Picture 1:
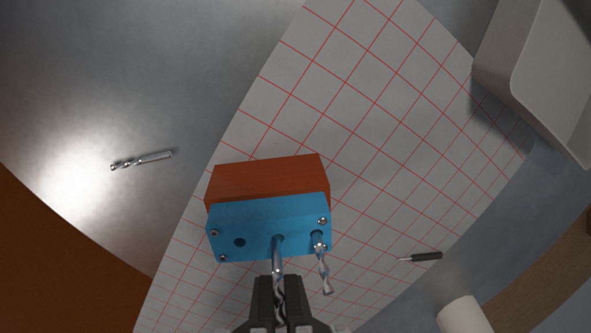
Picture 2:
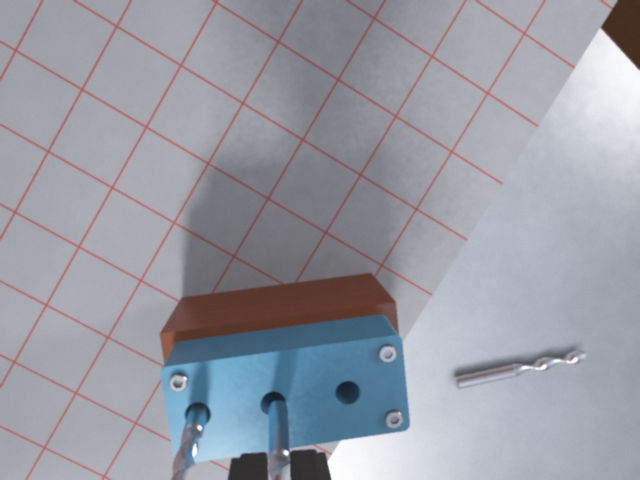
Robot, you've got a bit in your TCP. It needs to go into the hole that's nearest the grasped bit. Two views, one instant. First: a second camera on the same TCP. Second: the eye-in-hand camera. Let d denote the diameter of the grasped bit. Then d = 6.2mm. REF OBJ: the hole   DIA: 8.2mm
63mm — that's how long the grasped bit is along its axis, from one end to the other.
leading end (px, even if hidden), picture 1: (275, 241)
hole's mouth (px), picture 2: (273, 403)
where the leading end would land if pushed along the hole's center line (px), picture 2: (278, 404)
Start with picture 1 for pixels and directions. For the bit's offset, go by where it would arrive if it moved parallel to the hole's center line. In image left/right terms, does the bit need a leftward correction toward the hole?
No
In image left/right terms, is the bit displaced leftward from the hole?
Yes
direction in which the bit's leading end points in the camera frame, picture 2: [-0.08, -0.19, 0.98]
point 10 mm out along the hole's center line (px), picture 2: (273, 418)
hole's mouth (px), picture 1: (278, 239)
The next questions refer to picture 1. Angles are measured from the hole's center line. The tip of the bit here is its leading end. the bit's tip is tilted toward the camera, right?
no
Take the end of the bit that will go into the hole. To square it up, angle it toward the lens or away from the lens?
Toward the lens
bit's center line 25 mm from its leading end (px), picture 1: (277, 269)
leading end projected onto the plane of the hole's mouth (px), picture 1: (275, 238)
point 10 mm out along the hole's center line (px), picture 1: (278, 249)
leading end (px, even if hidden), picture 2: (278, 408)
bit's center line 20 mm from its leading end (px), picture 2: (279, 442)
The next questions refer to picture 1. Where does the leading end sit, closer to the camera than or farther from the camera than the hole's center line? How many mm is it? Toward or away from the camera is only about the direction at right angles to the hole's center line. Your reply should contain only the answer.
0 mm
